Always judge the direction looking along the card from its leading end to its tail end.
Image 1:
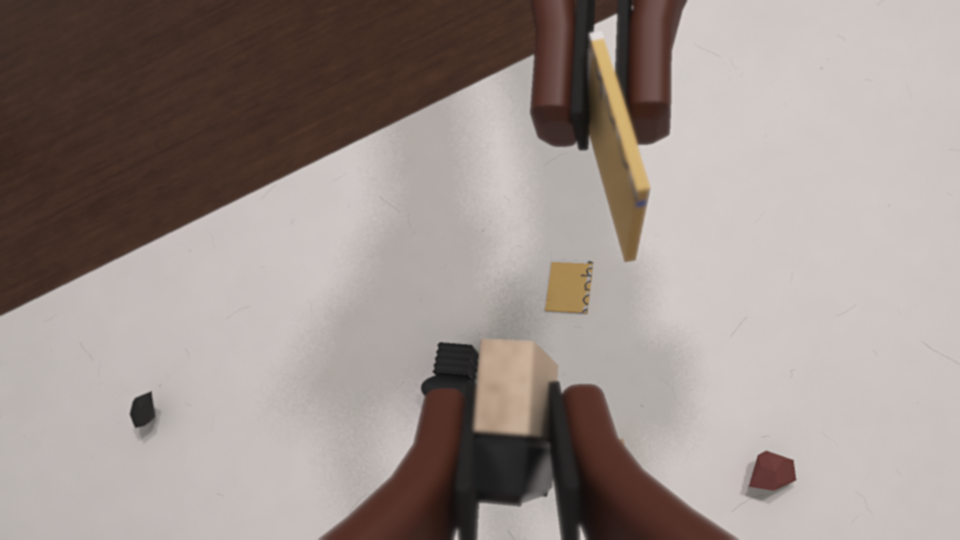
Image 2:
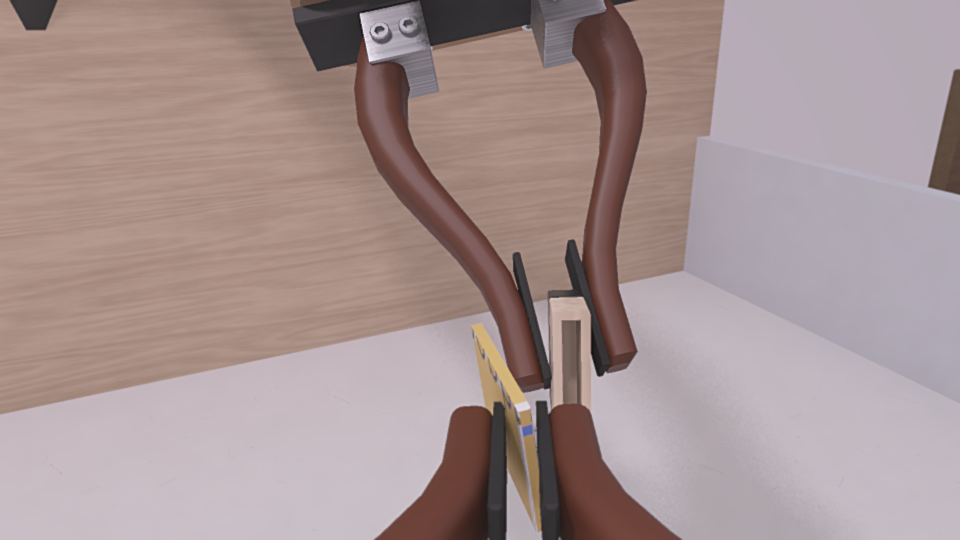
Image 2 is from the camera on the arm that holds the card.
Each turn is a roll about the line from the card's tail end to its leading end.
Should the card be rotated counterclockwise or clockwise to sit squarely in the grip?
counterclockwise
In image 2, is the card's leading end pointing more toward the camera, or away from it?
away
